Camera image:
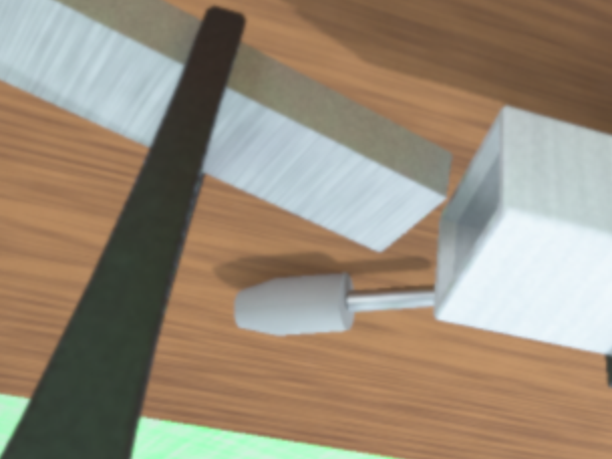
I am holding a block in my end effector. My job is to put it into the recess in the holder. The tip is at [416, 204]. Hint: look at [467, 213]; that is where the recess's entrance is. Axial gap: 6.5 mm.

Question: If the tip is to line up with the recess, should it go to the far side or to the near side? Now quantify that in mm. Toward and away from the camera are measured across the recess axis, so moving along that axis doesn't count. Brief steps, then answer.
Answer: Tip at [416, 204], recess at [467, 213]
Gap along the axis ≈ 6.5 mm
Pushed straight in, it lands at [465, 216]
Its miss has a component of 1.0 px to the far side
Scale that way ≈ 2.06 px/mm
Offset = 1.0 / 2.06 = 0.5 mm
Answer: Near side, 0.5 mm
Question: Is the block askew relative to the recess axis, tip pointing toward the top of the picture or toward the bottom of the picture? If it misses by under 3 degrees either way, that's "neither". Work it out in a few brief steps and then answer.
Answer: Tip at [416, 204]
30 mm back along its center line: [188, 91]
If it were straight, that would be at [165, 143]
The difference has a component of 54.0 px toward the top of the picture
At about 9.01 px/mm, that's 54.0 / 9.01 = 6.0 mm
Its rear end leans asin(6.0 / 30) = 12° that way, so its tip points toward the bottom of the picture
Answer: Down
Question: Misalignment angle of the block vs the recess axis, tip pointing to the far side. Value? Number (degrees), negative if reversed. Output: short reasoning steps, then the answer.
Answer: If it were straight, the block would be seen about 78° from end-on
It's seen about 68° from end-on
Its rear end leans 78 - 68 = 10° to the near side, so its tip points to the far side
Answer: +10
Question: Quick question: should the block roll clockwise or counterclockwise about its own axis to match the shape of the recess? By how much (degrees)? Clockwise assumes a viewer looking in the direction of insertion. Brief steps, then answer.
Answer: Across its tip, its midline runs from [413, 226] to [420, 182]
Matched to the recess, that would run from [413, 226] to [419, 183]
So it's rolled about 2° clockwise
Answer: Counterclockwise, 2 degrees
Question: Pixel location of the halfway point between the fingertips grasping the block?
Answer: [214, 71]
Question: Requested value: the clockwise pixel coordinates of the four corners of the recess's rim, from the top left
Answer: [494, 137], [493, 204], [441, 285], [445, 221]
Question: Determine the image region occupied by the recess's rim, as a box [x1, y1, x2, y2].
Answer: [441, 137, 494, 285]
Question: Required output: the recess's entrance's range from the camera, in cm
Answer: 11.1 cm
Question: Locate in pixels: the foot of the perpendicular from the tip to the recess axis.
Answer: [418, 201]
